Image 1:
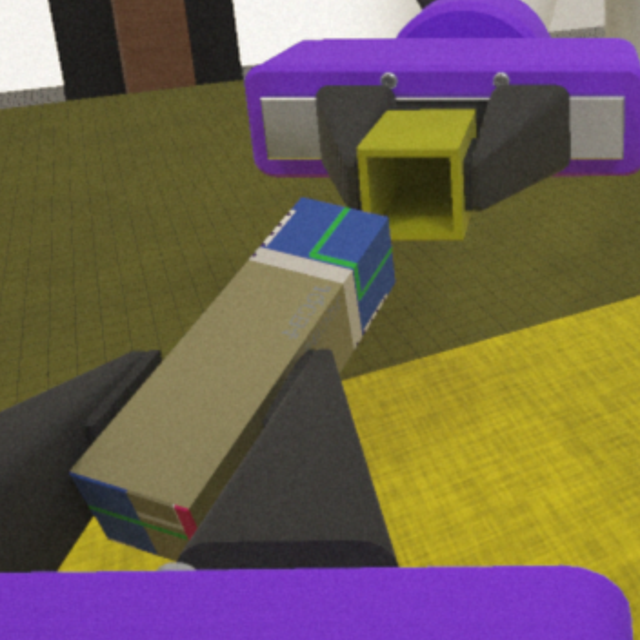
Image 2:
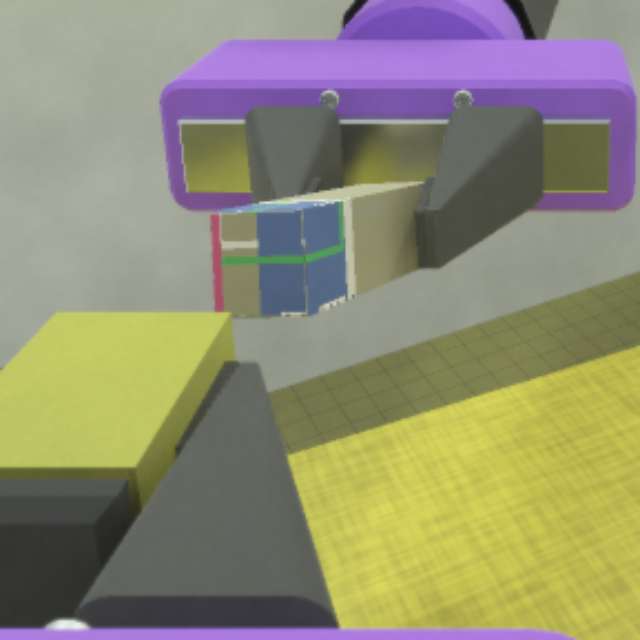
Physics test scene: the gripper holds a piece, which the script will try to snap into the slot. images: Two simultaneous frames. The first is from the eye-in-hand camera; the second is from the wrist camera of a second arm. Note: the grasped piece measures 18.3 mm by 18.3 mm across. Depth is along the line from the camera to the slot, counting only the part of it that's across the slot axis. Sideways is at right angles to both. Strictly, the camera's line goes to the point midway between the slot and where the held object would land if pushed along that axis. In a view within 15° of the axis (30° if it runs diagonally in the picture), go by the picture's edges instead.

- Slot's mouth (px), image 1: (410, 195)
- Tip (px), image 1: (350, 239)
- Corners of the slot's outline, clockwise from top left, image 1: (366, 156), (450, 156), (454, 232), (372, 233)
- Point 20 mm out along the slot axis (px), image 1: (392, 230)
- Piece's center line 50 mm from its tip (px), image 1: (188, 465)
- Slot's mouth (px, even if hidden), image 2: (155, 385)
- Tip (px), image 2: (257, 263)
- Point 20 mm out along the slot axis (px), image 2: (204, 311)
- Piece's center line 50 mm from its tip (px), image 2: (382, 227)
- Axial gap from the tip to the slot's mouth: 30.6 mm
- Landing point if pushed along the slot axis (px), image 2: (193, 367)
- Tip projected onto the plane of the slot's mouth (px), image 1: (385, 183)
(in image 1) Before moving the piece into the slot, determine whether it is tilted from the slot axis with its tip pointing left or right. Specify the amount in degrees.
Right, 4 deg
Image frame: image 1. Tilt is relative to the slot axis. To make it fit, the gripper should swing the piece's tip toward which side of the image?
Left
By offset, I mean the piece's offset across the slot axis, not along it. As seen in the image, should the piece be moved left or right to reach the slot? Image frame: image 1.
Right
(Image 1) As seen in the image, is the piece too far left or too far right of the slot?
Too far left
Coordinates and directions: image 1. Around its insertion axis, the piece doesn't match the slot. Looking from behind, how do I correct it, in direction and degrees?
Counter-clockwise by 6°
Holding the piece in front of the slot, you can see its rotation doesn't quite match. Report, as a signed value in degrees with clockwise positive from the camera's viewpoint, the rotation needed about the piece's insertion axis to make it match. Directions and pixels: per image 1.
-6 degrees
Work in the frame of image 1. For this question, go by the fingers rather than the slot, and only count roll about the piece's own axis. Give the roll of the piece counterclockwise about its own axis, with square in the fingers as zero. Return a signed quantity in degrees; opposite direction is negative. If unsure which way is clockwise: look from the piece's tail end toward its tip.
-4
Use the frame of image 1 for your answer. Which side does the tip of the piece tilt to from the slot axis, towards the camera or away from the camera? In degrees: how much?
Towards, 23 deg
